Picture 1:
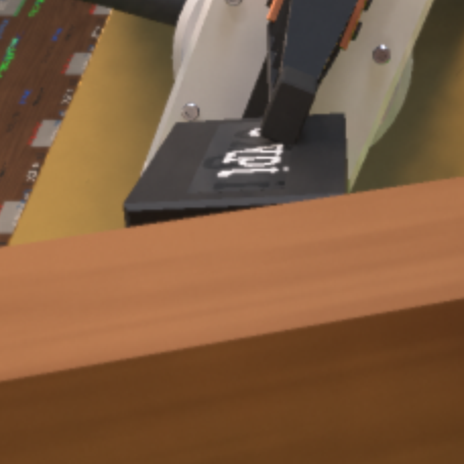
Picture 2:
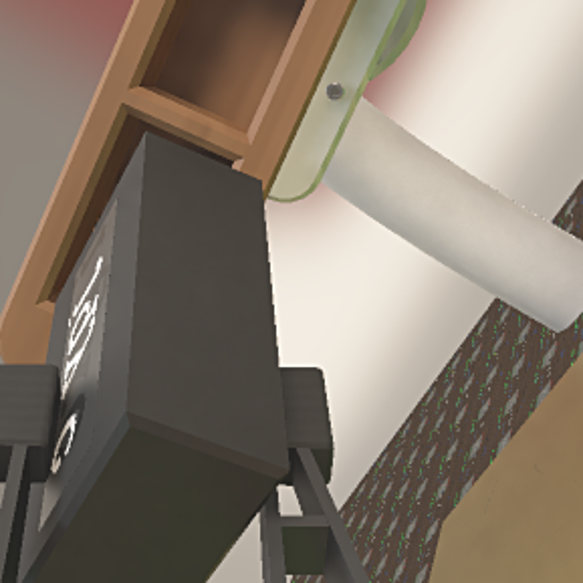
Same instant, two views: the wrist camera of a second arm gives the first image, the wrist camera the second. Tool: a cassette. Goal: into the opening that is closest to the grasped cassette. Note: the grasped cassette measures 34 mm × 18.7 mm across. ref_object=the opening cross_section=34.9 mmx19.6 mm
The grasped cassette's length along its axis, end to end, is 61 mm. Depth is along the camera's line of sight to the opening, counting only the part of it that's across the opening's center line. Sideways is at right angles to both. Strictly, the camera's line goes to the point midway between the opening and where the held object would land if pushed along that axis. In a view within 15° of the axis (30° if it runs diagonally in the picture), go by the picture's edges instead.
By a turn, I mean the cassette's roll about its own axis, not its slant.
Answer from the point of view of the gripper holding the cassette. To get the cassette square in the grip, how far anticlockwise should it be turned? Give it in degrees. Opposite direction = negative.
25
